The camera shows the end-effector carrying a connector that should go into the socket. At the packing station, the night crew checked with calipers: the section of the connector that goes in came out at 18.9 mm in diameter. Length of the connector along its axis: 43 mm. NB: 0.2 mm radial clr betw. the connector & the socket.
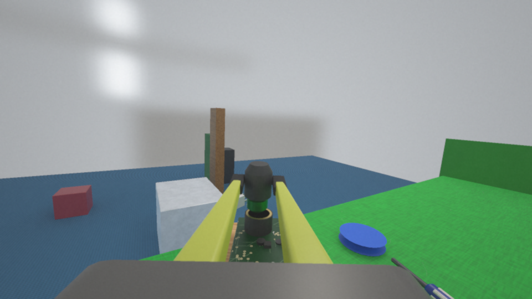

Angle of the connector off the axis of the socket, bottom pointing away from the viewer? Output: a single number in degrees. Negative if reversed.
3.2

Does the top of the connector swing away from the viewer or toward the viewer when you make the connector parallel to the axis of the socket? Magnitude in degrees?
away, 3.2 degrees

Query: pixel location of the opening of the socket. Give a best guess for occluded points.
(258,212)

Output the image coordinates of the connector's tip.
(257,209)

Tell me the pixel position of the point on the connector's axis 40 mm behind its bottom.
(259,166)

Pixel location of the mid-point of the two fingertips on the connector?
(258,178)

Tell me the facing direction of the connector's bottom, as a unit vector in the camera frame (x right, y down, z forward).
[-0.06, 0.98, 0.20]

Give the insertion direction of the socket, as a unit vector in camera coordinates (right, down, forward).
[-0.05, 0.99, 0.15]

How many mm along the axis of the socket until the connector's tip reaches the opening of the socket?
1.9 mm

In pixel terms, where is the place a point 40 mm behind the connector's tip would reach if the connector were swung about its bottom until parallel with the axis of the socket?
(258,166)

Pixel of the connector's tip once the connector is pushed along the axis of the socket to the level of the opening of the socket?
(256,211)
